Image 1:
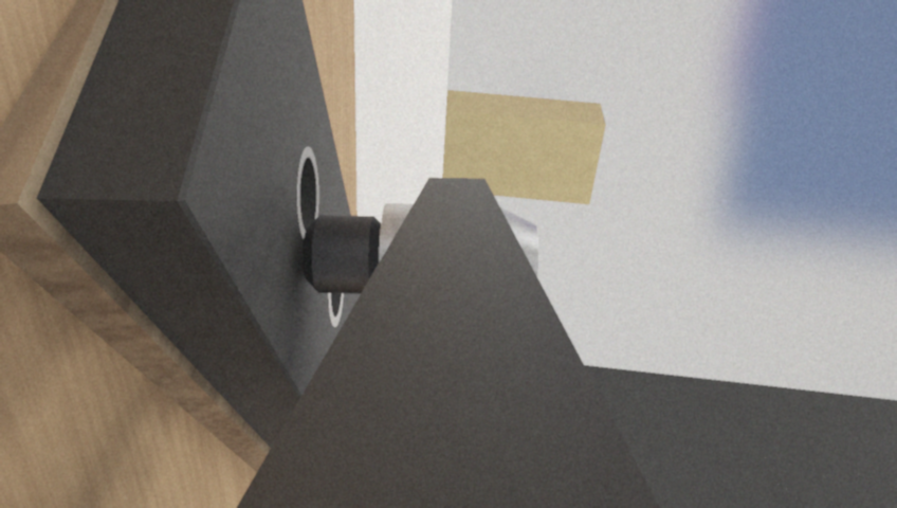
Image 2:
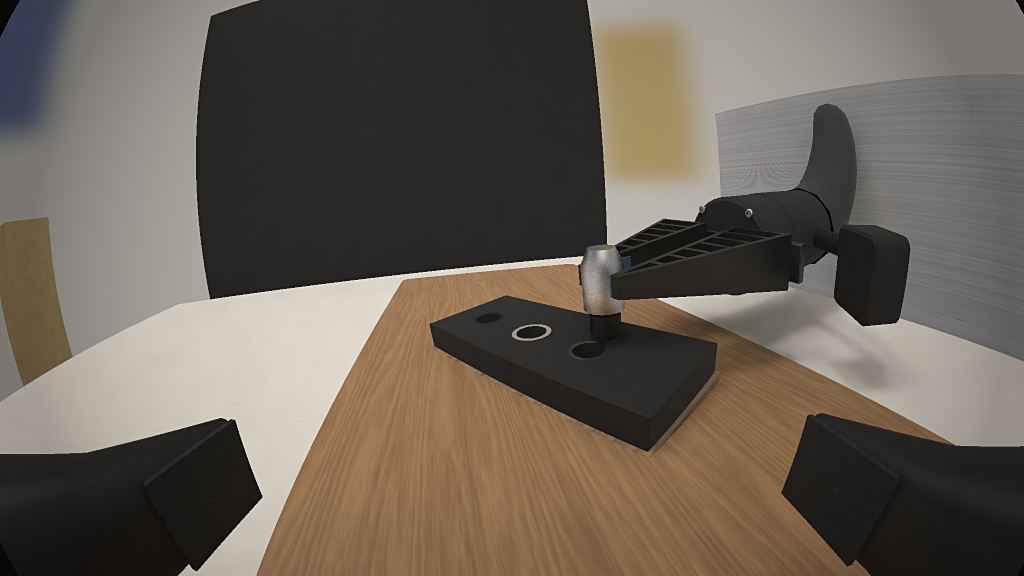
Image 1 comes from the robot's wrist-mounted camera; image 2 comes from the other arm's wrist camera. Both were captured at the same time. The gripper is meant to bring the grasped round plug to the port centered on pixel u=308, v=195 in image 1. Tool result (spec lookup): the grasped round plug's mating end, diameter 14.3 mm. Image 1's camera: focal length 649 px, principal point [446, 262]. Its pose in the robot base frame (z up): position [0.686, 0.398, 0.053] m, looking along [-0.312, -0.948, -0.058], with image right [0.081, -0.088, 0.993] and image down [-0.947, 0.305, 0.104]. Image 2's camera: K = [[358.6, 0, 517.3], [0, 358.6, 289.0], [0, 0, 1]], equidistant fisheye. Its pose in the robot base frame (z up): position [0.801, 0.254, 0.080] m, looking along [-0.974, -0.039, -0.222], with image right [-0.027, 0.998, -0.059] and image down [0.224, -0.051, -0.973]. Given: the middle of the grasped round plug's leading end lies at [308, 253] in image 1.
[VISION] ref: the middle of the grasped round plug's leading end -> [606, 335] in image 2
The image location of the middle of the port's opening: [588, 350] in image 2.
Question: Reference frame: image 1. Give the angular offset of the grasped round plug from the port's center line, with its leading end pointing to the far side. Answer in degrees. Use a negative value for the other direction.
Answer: 0

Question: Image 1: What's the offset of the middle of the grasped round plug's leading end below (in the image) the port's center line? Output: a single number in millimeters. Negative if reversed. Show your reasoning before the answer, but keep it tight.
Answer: Leading end at [308, 253], port at [308, 195]
Gap along the axis ≈ 1.8 mm
Pushed straight in, it lands at [299, 253]
Its miss has a component of 58.2 px toward the bottom of the picture
Scale that way ≈ 5.34 px/mm
Offset = 58.2 / 5.34 = 10.9 mm
Answer: 10.9

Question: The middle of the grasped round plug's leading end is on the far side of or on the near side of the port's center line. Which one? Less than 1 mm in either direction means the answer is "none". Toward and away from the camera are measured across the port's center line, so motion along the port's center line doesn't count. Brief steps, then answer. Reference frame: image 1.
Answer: Image 1: leading end at [308, 253], port at [308, 195]
Image 2: leading end at [606, 335], port at [588, 350]
Let g be the gap along the axis, d the offset away from image 1's camera, and s the offset downward in image 1
s ≈ 10.9 mm
In image 1 it looks 0.0 mm out along the axis: 0.98 g + 0.22 d - 0.01 s = 0.0
In image 2 it looks 8.5 mm across the axis (right is positive): -0.99 d + 0.13 s = 8.5
Solving: g = 1.7 mm, d = -7.2 mm
Answer: near side
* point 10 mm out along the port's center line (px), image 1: [360, 196]
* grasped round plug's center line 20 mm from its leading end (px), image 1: [418, 255]
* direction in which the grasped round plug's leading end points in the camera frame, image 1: [-1.00, -0.02, 0.01]
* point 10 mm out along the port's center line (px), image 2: [587, 329]
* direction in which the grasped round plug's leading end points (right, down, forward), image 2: [0.13, 0.95, 0.28]
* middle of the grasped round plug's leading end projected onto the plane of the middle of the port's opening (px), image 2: [606, 339]
